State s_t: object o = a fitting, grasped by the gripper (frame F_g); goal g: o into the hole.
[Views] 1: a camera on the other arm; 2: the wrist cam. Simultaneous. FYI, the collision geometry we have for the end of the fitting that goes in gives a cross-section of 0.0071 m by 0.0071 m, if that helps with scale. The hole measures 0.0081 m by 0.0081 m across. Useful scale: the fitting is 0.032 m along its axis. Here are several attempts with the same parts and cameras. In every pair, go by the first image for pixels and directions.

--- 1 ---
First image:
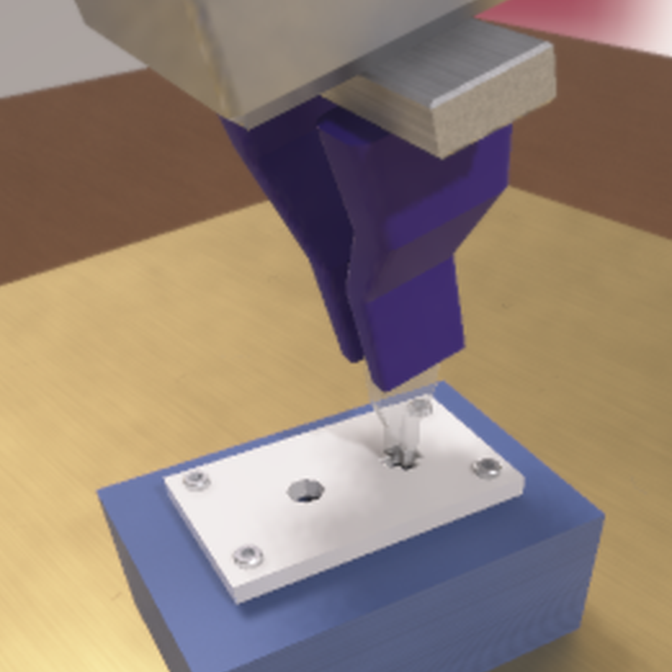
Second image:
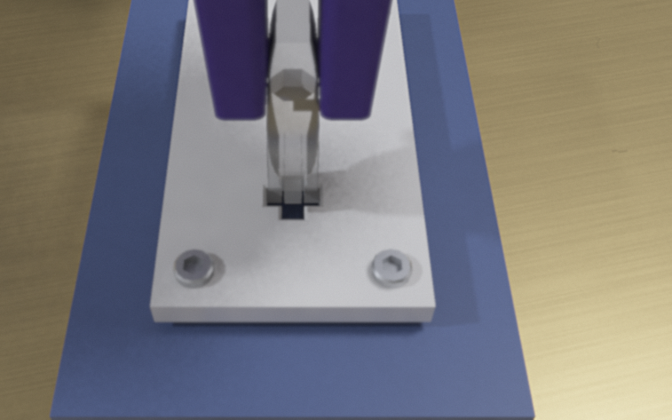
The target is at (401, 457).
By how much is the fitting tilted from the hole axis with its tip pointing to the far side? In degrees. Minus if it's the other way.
0
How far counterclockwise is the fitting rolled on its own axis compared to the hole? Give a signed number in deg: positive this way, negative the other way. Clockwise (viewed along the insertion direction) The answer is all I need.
0
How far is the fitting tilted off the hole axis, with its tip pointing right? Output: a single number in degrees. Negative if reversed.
0
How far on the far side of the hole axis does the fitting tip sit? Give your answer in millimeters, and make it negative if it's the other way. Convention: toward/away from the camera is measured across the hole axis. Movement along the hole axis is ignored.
0
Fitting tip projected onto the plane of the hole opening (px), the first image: (401, 457)

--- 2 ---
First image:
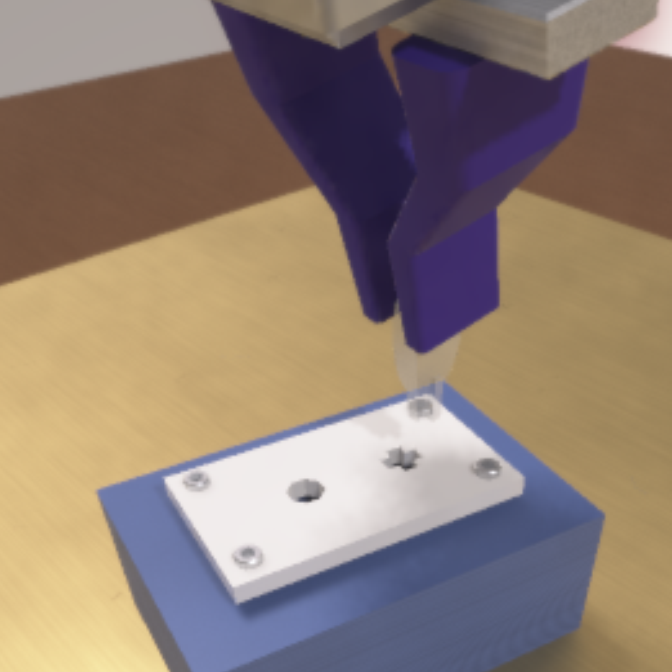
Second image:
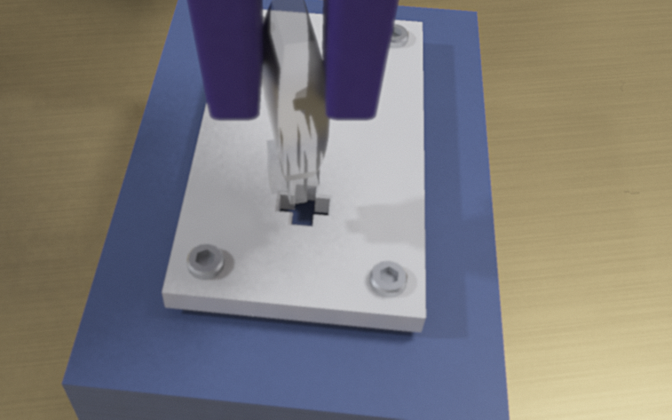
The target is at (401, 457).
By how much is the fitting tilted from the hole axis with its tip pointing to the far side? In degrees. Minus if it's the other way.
0
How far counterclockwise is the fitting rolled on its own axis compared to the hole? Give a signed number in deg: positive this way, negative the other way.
17
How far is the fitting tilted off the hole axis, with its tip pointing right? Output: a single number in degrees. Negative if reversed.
-2
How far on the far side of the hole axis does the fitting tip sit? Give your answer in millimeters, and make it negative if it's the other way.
1
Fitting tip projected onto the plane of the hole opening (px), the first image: (422, 454)

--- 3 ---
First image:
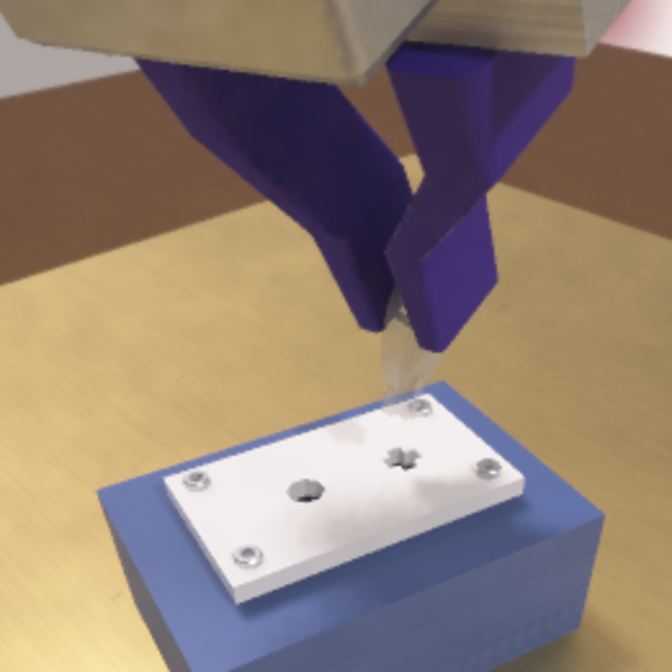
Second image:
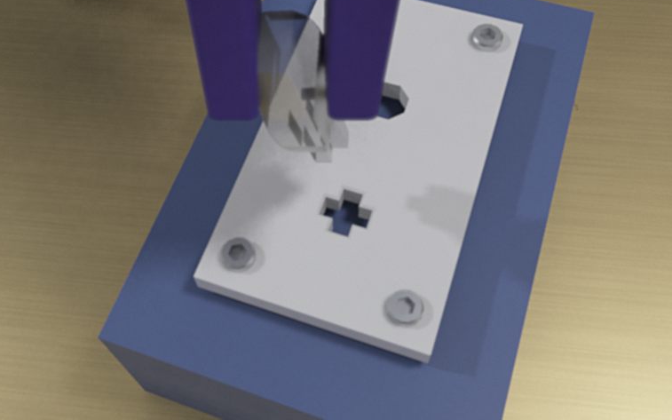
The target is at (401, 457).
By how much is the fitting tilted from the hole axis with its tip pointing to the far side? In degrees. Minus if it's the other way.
-1
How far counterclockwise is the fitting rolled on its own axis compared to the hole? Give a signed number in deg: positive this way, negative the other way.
14
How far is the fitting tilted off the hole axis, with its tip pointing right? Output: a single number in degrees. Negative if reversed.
-13
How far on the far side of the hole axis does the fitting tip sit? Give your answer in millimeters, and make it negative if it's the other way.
-5
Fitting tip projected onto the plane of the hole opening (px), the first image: (398, 472)

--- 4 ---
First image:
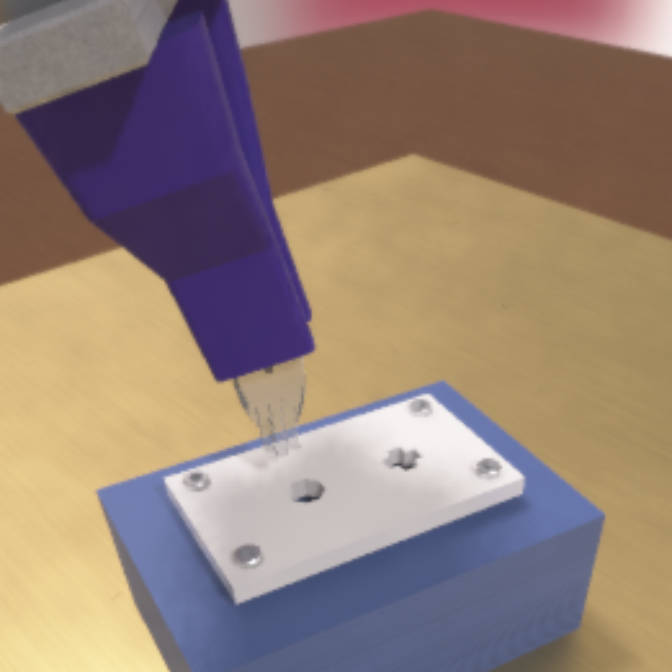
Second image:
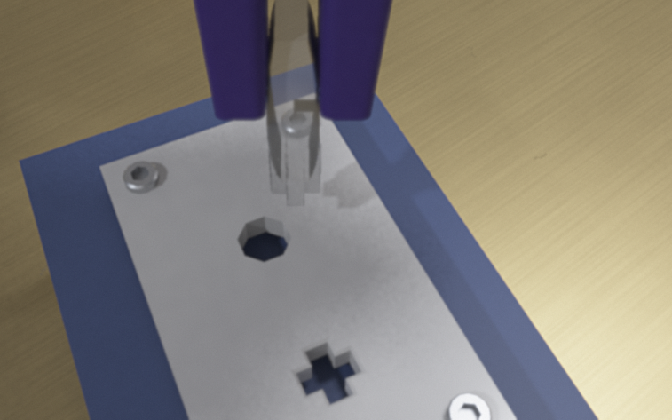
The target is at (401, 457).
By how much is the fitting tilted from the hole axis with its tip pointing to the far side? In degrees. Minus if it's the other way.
0
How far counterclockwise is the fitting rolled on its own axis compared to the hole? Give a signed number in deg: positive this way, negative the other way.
-23
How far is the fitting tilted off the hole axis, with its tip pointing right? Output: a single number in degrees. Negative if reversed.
2
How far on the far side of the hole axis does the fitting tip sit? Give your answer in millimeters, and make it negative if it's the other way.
-5
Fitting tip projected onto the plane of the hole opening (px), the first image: (285, 477)

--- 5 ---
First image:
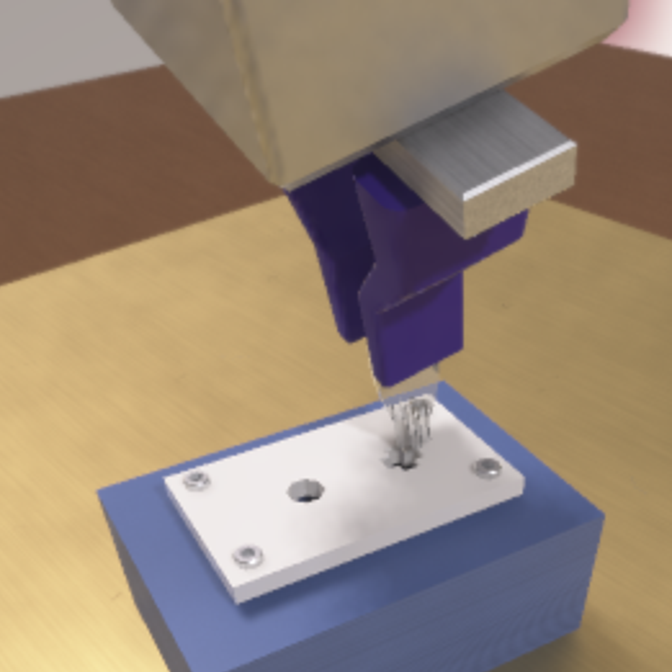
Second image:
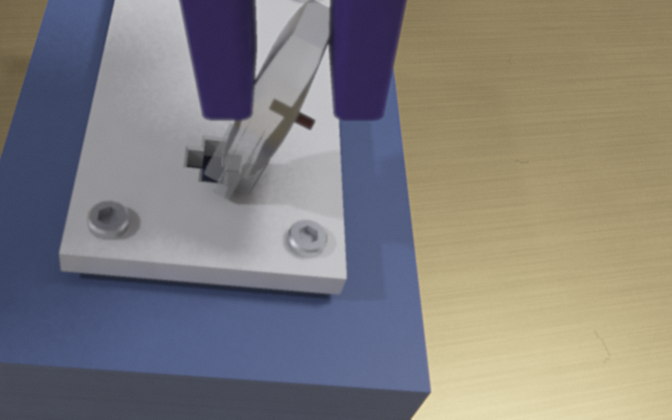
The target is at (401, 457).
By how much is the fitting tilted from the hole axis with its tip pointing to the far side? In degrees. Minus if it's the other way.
-11
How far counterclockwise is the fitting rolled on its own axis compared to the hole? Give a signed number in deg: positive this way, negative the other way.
-17
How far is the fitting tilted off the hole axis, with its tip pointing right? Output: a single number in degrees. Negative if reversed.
7
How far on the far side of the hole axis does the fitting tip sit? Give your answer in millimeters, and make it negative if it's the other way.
4
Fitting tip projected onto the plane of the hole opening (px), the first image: (413, 446)
